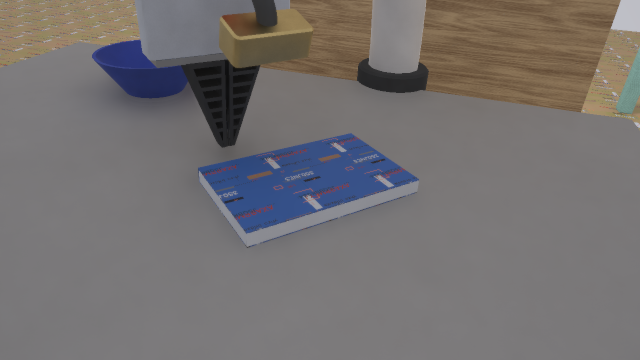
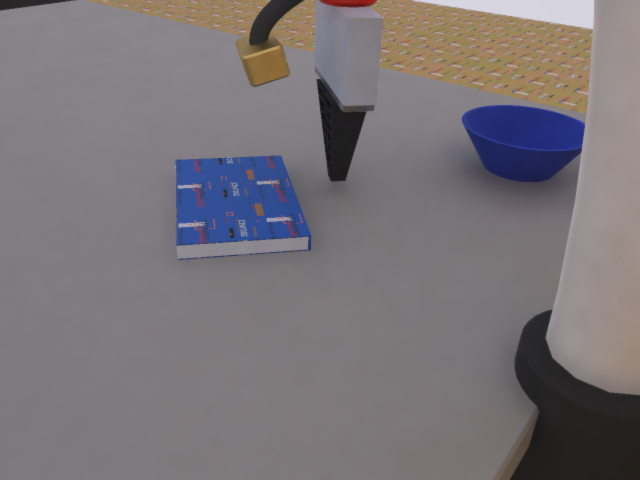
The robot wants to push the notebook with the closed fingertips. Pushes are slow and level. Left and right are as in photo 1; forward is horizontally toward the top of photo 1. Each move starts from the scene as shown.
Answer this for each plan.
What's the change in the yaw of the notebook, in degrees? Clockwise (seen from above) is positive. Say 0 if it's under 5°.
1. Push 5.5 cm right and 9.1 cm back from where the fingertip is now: -34
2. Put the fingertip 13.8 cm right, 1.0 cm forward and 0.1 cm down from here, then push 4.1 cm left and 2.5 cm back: -7
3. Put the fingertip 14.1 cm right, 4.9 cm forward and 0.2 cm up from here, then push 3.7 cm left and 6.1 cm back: 0
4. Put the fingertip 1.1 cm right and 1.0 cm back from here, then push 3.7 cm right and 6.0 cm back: -22
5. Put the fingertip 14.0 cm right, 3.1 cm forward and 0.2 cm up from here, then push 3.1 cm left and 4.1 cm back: 0
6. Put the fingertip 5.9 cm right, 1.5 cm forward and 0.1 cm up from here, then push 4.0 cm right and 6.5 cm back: 24
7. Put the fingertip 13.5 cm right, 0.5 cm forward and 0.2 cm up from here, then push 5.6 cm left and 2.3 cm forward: -20
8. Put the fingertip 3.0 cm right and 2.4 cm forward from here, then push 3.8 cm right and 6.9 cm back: 0
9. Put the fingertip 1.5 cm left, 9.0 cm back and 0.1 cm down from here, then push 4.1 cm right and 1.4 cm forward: 0
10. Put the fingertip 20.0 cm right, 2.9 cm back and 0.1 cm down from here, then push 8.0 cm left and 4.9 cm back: 16
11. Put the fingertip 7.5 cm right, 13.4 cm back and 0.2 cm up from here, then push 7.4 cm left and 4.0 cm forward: 32
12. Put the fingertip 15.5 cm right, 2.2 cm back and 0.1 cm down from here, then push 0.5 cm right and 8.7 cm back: 19
